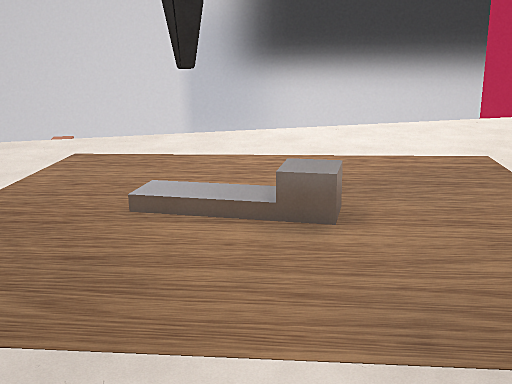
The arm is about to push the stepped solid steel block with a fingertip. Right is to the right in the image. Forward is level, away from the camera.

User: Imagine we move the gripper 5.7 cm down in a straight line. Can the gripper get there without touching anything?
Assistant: Yes.
